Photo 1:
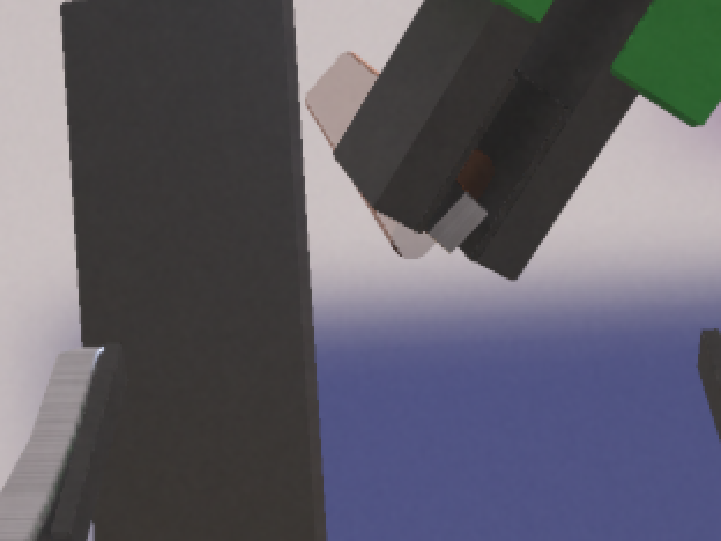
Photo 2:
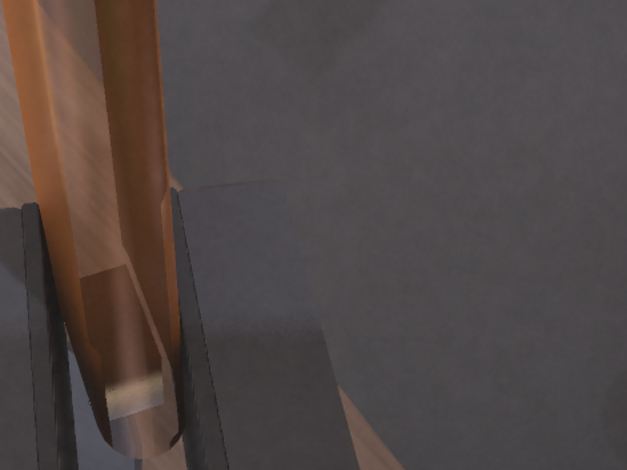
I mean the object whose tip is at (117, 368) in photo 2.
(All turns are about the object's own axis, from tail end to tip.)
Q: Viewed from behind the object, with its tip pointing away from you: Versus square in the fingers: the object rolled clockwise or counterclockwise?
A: counterclockwise
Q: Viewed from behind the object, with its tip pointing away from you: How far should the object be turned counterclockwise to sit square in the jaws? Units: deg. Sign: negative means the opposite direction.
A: -12
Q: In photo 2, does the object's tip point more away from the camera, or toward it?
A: away
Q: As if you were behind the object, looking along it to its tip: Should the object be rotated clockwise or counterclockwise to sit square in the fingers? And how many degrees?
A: clockwise, 12°
